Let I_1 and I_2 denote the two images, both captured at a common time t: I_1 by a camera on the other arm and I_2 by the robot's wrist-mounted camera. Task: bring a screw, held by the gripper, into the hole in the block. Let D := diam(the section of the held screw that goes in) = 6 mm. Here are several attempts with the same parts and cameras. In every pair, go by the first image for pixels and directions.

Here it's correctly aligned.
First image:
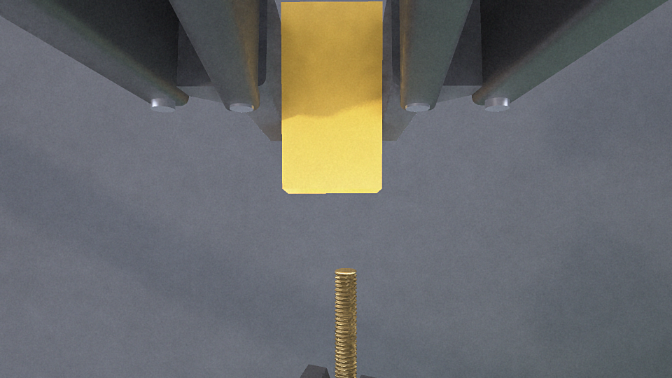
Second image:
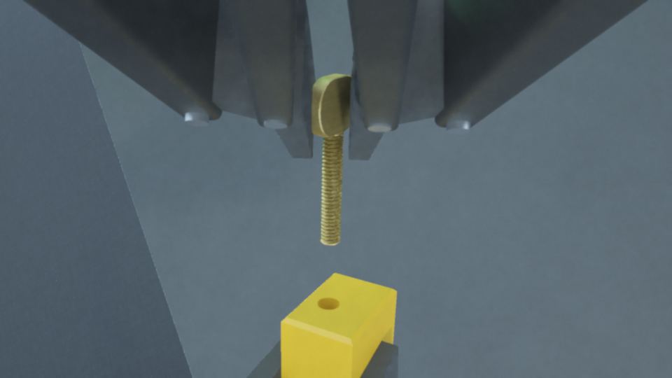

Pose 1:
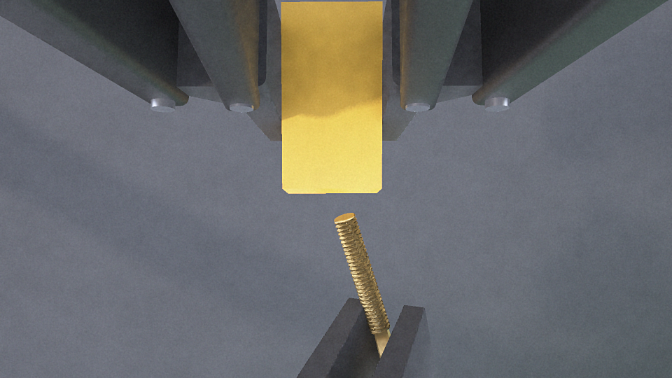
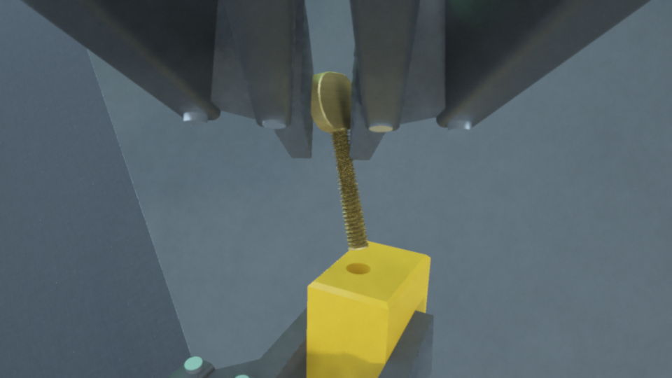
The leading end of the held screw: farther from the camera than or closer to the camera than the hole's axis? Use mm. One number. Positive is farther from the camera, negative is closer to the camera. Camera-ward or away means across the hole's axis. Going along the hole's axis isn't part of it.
-1
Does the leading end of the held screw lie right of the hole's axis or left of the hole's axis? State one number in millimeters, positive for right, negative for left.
0
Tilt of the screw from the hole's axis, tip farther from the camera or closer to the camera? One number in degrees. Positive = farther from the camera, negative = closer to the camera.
-10
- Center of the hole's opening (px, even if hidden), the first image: x=345, y=190
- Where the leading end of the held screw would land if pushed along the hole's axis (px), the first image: x=344, y=190
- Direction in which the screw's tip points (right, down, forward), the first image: [-0.30, -0.93, -0.21]
